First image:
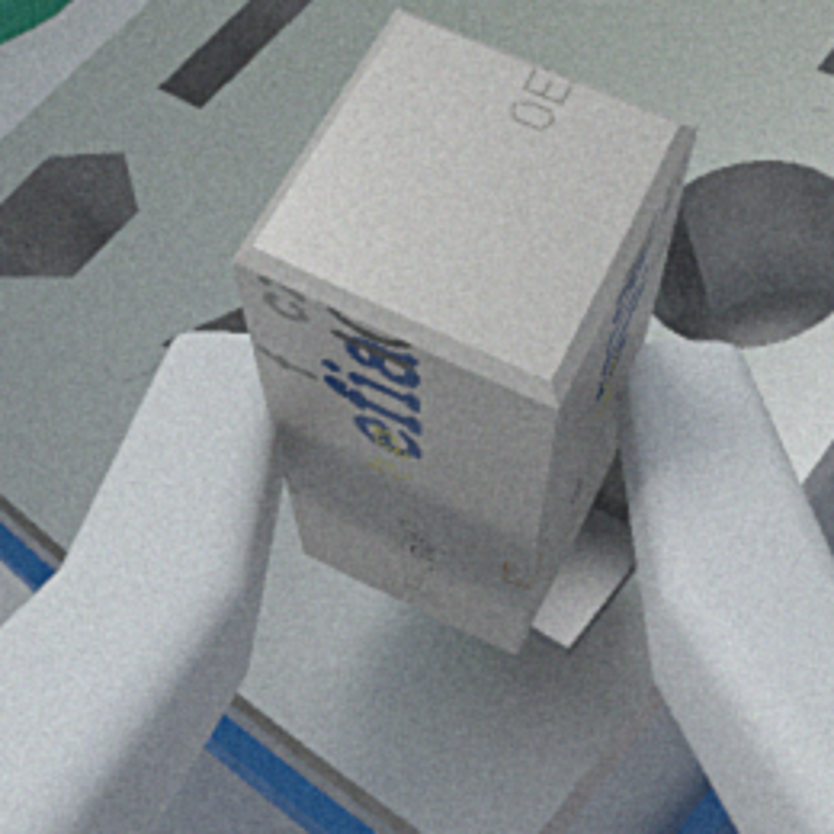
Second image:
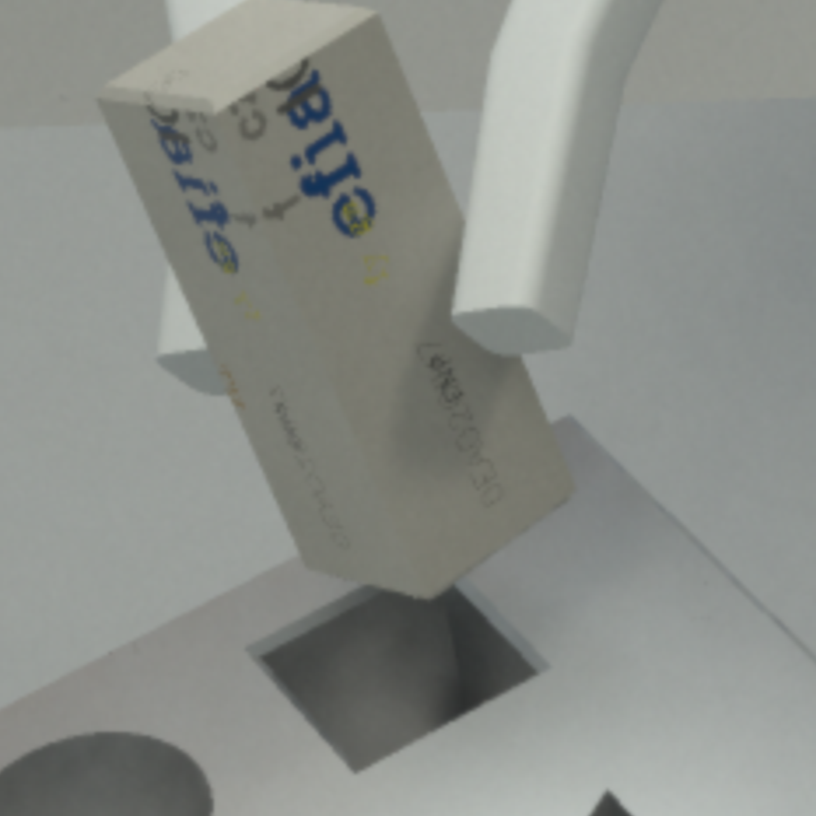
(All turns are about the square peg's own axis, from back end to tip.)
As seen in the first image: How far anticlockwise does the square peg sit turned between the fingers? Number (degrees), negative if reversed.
-25.3
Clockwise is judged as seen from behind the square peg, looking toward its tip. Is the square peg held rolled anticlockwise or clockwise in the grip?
clockwise
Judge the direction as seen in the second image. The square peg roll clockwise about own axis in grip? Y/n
yes
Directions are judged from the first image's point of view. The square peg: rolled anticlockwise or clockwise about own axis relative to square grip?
clockwise
